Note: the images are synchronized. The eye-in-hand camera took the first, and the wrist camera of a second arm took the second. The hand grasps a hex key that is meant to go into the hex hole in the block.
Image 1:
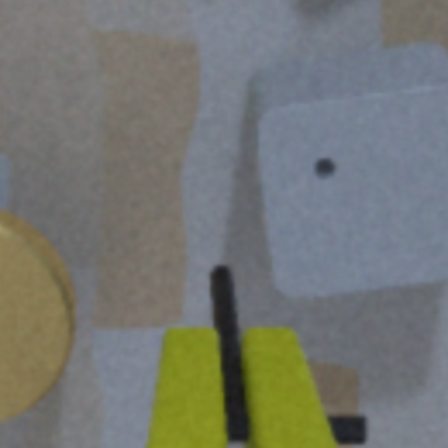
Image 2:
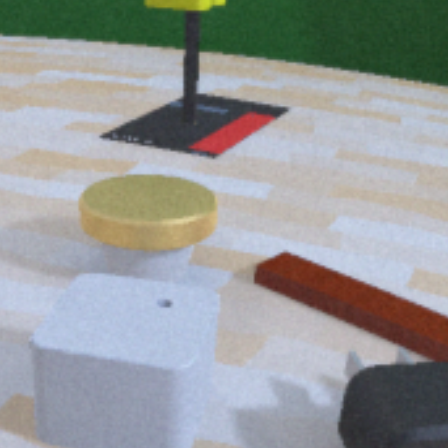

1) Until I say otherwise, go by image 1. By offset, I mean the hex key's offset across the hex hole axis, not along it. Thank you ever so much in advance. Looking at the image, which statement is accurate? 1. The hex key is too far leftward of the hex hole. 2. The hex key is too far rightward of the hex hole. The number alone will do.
1
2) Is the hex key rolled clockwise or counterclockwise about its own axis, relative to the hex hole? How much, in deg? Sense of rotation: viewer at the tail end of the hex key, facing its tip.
Unclear from this view: somewhere between 17° clockwise and 23° counterclockwise. A closer look or another angle would help.
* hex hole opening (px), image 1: (324, 169)
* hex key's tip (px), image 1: (221, 274)
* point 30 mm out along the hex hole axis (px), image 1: (346, 241)
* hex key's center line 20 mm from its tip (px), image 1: (227, 338)
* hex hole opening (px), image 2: (163, 303)
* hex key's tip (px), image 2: (189, 122)
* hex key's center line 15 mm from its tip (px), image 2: (191, 56)
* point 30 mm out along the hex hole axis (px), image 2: (168, 174)
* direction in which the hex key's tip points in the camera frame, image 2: [0.00, 0.86, 0.52]
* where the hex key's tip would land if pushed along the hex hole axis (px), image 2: (183, 268)
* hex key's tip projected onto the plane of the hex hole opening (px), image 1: (211, 182)
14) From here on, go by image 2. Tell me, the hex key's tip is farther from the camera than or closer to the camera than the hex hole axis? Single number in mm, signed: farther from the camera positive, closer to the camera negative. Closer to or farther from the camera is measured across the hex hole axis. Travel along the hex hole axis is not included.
18.0
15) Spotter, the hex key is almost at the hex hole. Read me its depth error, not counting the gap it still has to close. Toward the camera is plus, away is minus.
-18.0 mm
